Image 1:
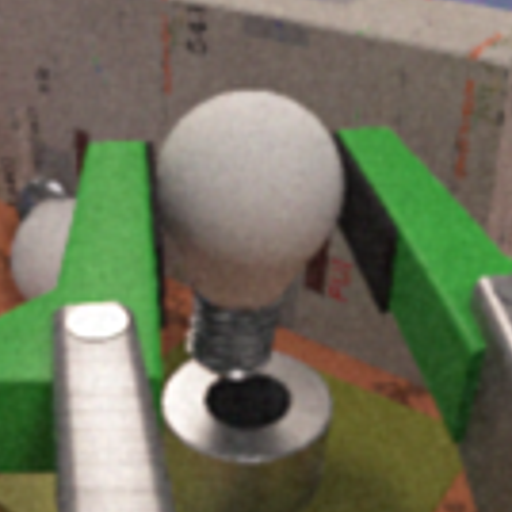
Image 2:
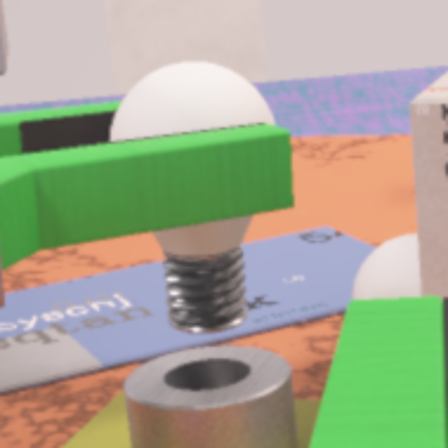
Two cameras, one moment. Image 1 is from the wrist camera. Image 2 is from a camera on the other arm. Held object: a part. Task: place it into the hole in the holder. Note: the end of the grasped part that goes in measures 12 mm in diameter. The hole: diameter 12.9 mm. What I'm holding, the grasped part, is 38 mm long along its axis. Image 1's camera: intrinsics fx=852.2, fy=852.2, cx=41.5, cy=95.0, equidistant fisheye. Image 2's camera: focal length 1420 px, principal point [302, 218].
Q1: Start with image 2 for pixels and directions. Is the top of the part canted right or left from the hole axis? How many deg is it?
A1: right, 1 deg

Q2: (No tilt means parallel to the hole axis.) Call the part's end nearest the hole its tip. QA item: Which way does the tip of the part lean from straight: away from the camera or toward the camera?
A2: The tip leans 3° away from the camera.

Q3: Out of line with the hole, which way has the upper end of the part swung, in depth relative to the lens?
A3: Toward the lens

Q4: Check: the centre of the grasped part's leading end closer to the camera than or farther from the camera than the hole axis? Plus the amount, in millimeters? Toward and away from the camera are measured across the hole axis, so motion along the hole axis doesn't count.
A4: farther, 3 mm

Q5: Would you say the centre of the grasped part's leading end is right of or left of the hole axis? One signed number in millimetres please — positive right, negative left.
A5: 1

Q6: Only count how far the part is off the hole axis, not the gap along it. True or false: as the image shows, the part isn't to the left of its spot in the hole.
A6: True
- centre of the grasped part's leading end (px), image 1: [230, 352]
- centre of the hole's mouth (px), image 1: [247, 399]
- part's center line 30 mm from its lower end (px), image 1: [251, 158]
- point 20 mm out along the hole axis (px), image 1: [254, 284]
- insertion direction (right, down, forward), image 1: [0.08, 0.93, 0.36]
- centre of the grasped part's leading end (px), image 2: [208, 319]
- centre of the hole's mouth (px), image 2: [207, 374]
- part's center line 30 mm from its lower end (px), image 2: [192, 120]
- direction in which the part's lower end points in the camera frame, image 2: [0.05, 0.95, 0.31]
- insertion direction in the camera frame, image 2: [0.08, 0.96, 0.25]
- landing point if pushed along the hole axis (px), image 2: [213, 366]
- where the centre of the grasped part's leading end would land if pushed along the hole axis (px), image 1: [228, 391]

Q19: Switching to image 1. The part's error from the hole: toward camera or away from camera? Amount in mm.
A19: Away from camera, 1 mm.

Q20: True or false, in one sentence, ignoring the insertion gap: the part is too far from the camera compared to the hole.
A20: True, it is too far from the camera.

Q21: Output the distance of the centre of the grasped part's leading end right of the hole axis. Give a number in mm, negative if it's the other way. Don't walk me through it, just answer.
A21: -3

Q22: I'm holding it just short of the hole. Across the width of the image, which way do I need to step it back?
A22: To the right.
